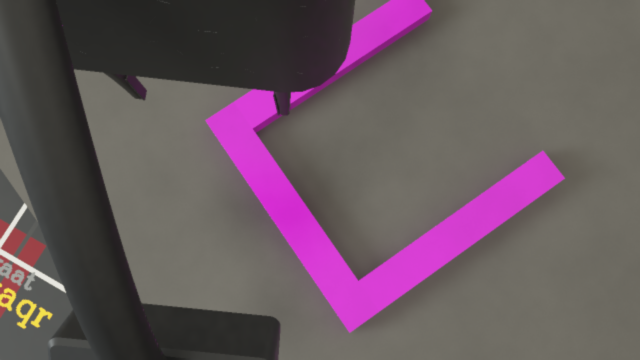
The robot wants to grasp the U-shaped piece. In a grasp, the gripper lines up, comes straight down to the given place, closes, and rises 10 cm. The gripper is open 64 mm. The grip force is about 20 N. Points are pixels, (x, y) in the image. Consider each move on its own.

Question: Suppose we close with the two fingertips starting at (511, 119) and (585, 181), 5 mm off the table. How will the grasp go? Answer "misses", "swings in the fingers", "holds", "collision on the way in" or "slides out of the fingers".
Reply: misses

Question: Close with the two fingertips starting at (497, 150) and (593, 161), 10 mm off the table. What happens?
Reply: It slips out as the fingers close.
